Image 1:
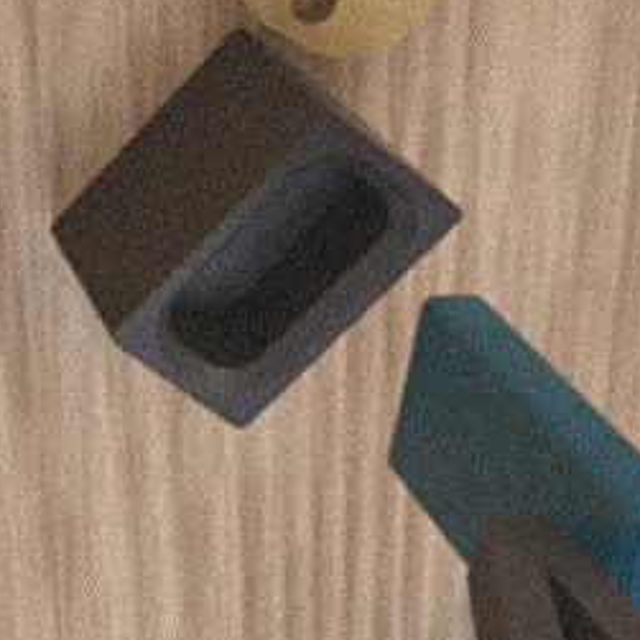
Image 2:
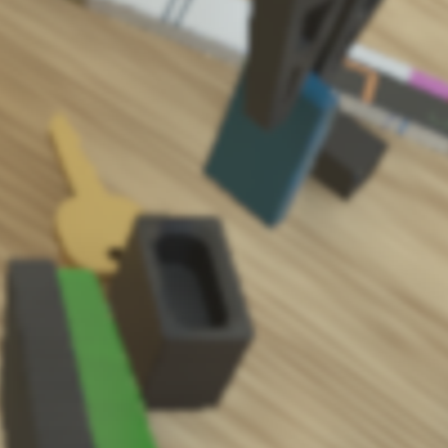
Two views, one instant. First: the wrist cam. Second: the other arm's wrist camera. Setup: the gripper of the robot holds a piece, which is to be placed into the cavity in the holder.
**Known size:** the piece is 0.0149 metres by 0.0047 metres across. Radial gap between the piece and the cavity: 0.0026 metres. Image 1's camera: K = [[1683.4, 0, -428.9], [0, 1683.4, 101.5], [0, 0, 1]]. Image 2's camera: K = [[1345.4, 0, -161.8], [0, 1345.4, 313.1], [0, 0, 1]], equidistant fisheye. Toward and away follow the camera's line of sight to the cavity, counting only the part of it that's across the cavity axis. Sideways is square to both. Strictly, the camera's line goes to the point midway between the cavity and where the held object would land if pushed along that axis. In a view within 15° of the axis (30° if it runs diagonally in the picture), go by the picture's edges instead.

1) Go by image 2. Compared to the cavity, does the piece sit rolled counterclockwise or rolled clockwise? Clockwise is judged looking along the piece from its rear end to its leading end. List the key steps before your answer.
Across its leading end, its midline runs from (210, 172) to (273, 225)
Matched to the cavity, that would run from (231, 167) to (252, 230)
So it's rolled about 36° counterclockwise
Final answer: Counterclockwise

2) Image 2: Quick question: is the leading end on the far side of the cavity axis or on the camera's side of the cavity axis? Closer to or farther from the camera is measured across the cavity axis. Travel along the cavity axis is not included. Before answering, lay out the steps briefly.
Image 2: leading end at (241, 198), cavity at (194, 274)
Image 1: leading end at (430, 378), cavity at (284, 277)
Let g be the gap along the axis, d the offset away from image 2's camera, and s the offset to the right in image 2
s ≈ 2.0 mm
In image 2 it looks 13.7 mm out along the axis: 0.69 g + 0.72 d = 13.7
In image 1 it looks 3.5 mm across the axis (right is positive): 0.95 d - 0.32 s = 3.5
Solving: g = 15.3 mm, d = 4.4 mm
Final answer: Far side
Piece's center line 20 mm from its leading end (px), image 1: (579, 547)
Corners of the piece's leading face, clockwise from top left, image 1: (427, 299), (468, 299), (432, 453), (393, 453)
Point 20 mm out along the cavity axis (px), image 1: (394, 412)
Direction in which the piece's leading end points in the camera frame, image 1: [0.00, -0.38, 0.92]
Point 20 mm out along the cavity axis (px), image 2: (231, 189)
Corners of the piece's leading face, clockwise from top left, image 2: (204, 176), (216, 168), (278, 221), (267, 229)
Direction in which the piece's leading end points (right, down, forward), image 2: [-0.08, 0.61, 0.79]
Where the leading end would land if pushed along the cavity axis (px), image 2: (213, 261)
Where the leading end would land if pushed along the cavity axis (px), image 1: (343, 279)
